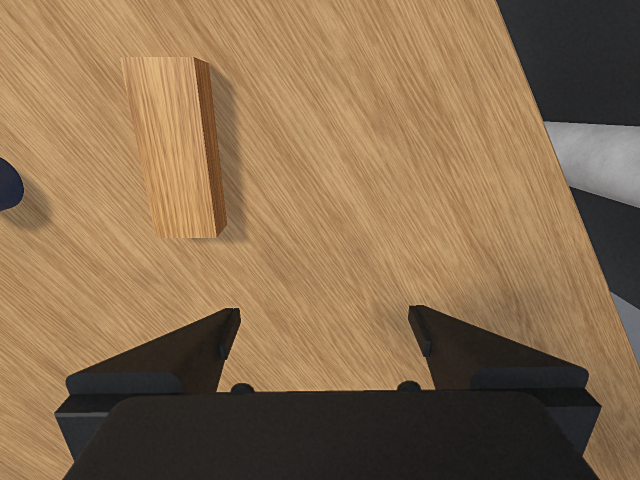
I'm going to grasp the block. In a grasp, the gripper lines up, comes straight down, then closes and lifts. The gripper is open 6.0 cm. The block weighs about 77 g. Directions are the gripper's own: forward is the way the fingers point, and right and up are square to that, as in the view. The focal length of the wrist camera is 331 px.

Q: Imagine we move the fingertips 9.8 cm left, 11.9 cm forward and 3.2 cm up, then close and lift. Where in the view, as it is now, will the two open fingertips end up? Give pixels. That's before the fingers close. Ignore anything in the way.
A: (127, 171) and (218, 169)

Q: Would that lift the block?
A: Yes

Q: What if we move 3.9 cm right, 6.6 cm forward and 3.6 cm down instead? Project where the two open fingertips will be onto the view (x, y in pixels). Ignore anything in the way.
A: (339, 301) and (442, 299)

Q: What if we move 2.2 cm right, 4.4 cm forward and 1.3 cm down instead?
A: (307, 285) and (428, 283)

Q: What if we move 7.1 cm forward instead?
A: (269, 241) and (376, 239)

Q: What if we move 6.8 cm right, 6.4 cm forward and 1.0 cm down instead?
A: (392, 260) and (502, 258)

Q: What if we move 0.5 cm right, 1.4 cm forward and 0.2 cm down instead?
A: (260, 298) and (410, 296)

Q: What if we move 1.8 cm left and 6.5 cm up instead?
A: (155, 125) and (364, 121)
